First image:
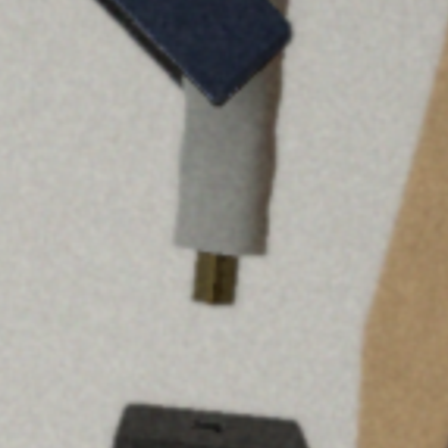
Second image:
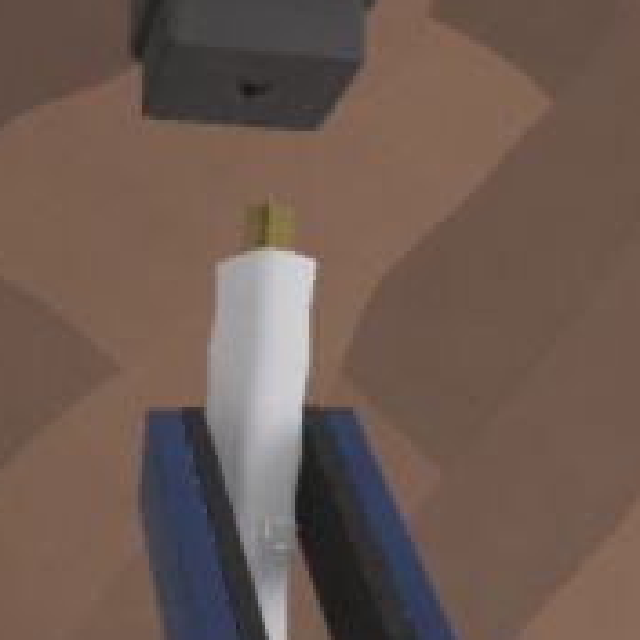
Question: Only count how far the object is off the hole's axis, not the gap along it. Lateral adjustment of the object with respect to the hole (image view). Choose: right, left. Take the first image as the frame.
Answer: Right

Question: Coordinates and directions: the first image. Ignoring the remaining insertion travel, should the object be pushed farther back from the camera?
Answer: No.

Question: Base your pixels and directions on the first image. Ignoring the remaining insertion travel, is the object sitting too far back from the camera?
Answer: Yes.

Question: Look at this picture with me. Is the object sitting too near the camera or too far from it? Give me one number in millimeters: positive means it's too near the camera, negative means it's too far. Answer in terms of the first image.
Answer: -2 mm

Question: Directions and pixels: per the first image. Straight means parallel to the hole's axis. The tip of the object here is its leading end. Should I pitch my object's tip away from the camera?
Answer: No.
